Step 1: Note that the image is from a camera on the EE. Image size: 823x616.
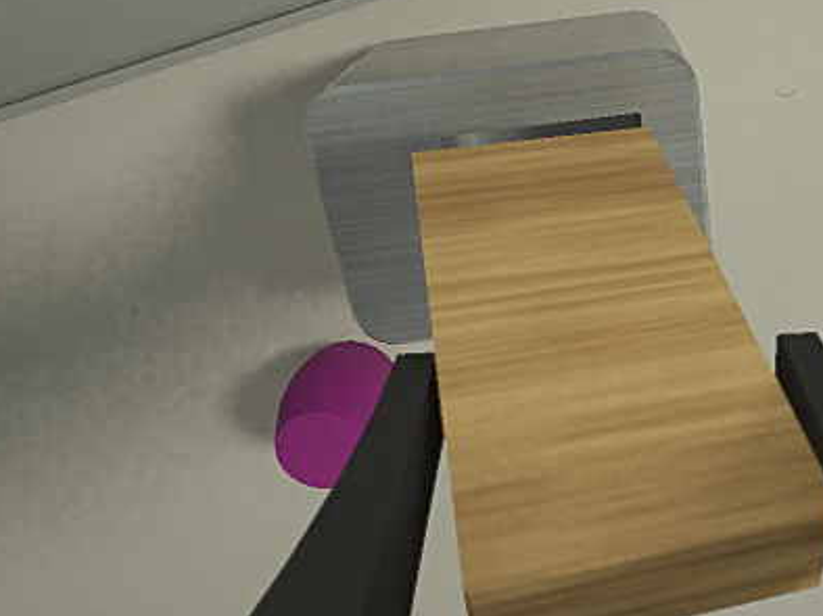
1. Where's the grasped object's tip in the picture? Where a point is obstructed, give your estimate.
(535, 175)
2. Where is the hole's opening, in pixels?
(546, 162)
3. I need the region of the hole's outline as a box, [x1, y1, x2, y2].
[440, 112, 648, 211]
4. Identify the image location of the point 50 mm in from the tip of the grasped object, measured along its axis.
(610, 428)
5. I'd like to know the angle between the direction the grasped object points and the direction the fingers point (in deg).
18 deg
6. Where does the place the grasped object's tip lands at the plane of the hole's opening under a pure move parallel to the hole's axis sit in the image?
(542, 125)
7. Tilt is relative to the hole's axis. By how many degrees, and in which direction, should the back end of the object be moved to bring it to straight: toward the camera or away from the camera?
14°, toward the camera
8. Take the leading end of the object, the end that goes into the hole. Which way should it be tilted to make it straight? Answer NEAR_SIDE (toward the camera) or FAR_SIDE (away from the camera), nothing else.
FAR_SIDE
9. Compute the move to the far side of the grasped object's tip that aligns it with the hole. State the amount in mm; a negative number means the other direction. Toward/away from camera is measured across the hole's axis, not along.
+7
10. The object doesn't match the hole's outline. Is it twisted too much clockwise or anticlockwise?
clockwise
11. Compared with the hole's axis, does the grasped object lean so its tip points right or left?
left
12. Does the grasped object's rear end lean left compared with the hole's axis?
no
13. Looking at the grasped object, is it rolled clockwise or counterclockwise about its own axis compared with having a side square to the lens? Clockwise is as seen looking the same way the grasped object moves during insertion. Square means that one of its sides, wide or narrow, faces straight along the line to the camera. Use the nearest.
clockwise
